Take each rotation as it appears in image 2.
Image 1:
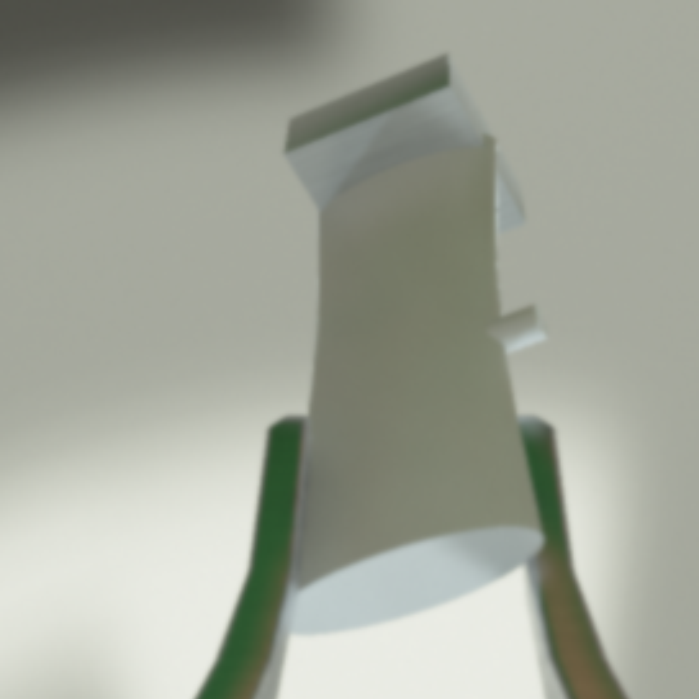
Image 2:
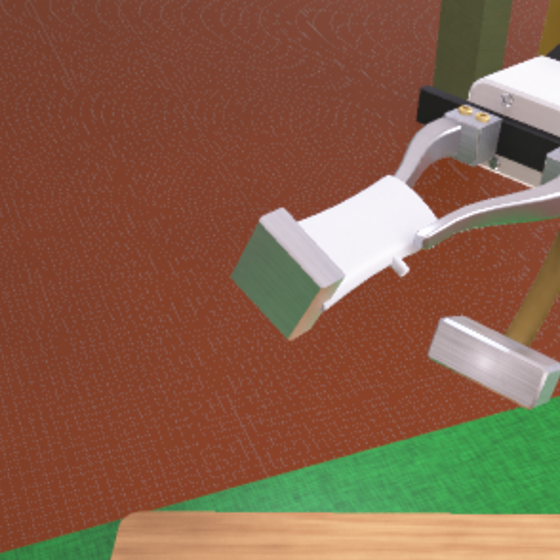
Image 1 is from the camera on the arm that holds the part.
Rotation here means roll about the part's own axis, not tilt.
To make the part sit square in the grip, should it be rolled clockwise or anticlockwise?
Anticlockwise
